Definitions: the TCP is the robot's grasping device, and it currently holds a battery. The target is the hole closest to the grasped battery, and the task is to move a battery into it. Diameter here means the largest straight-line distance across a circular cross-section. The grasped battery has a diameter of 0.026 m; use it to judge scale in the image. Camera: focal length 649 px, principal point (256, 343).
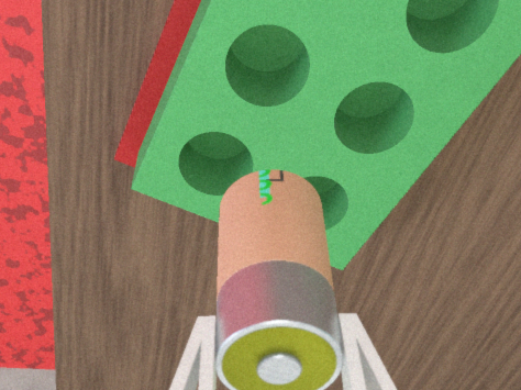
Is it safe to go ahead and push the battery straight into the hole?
Yes. It's lined up and straight, so guide it straight in.
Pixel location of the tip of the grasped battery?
(270, 212)
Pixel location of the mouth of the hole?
(267, 67)
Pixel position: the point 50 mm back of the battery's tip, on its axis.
(279, 366)
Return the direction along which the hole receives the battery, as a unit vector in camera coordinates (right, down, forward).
[0.00, -0.77, 0.64]
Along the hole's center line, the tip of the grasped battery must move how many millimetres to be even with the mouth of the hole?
74.8 mm
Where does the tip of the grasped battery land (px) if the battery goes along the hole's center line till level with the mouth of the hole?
(268, 67)
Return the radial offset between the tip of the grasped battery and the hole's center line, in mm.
0.3 mm
